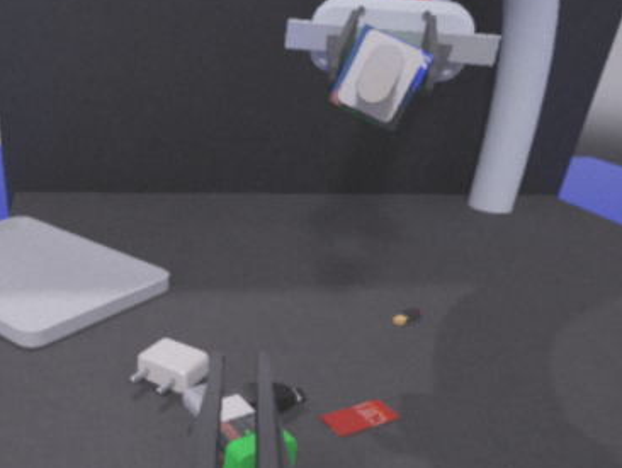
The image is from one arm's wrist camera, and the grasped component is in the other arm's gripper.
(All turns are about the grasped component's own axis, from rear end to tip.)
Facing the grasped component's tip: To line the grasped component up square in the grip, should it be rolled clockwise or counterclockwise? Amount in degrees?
18.4 degrees counterclockwise

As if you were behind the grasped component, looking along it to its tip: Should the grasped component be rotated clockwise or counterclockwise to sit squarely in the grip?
clockwise

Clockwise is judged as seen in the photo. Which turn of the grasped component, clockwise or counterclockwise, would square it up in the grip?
counterclockwise

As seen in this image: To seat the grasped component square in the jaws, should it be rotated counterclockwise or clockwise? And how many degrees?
18.4 degrees counterclockwise
